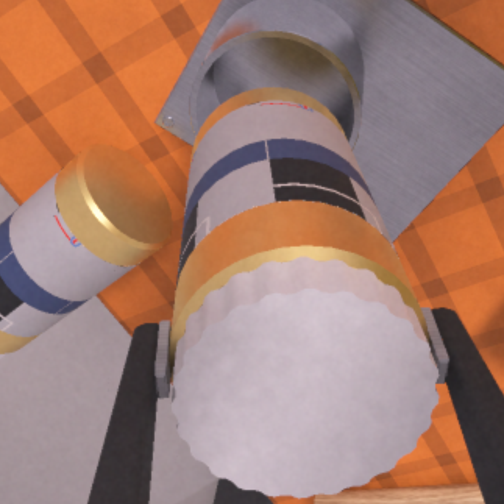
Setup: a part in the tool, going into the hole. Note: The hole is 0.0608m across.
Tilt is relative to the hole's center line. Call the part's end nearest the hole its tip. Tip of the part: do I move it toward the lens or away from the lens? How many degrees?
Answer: Toward the lens, 10°
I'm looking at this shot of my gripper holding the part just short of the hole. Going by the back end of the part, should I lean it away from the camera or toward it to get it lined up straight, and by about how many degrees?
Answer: Away from the camera, 10°
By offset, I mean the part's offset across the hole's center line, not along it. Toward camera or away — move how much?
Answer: 4.0 mm toward the camera.
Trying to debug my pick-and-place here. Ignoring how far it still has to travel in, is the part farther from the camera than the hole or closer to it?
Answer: Farther
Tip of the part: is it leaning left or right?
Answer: Left.
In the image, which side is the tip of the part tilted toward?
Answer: Left
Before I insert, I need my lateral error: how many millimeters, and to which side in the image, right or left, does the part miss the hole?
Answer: 3.2 mm, right
